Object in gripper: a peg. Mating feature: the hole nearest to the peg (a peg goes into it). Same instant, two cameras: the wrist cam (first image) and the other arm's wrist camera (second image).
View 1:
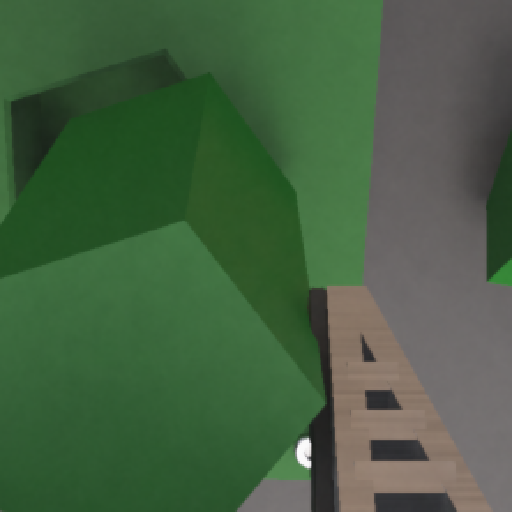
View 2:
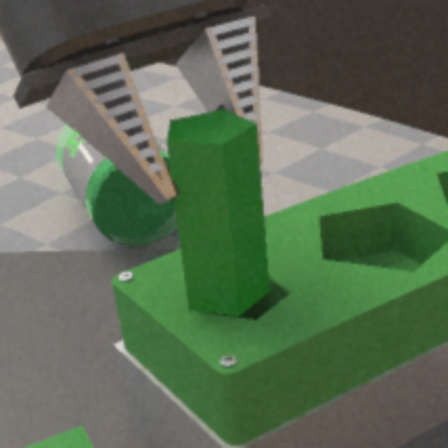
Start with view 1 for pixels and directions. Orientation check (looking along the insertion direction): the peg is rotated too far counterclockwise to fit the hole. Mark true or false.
True
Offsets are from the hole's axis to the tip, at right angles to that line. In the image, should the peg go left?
Yes
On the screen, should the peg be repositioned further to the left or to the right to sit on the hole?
It should be repositioned further to the left.
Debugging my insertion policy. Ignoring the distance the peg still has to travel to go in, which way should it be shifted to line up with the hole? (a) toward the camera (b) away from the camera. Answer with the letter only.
b
